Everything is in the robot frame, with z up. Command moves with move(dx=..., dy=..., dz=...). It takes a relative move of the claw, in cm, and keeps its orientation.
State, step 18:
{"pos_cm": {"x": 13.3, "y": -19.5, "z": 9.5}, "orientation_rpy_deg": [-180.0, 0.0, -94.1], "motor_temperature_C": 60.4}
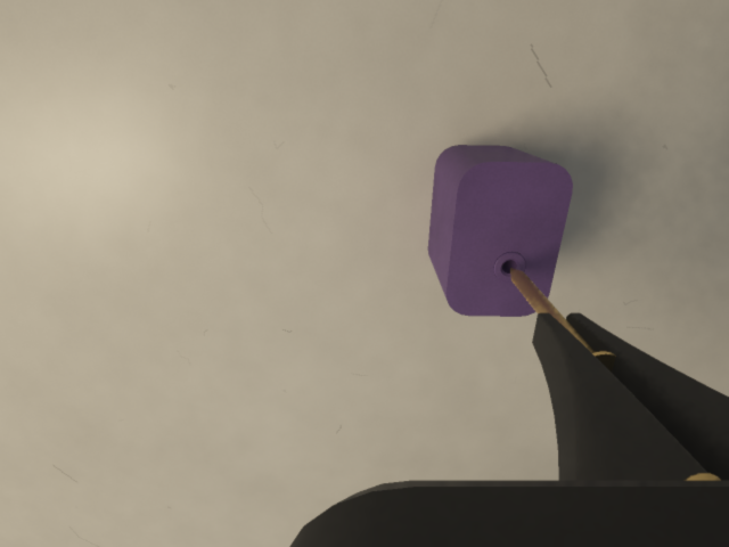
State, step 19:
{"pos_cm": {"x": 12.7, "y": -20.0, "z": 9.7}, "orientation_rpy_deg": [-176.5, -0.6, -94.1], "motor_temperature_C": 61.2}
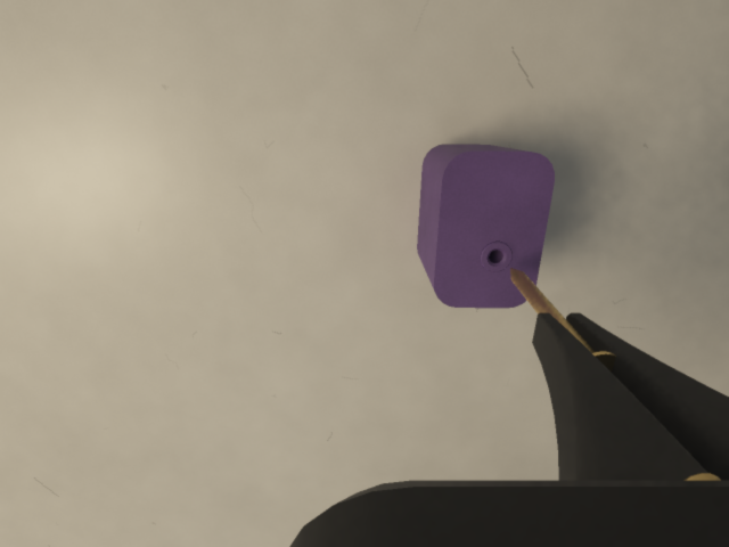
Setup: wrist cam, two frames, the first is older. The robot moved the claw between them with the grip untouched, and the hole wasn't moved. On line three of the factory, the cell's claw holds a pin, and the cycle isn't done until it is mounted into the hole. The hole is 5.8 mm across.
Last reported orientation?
[-176.5, -0.6, -94.1]

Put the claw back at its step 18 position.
move(dx=0.6, dy=0.5, dz=-0.2)
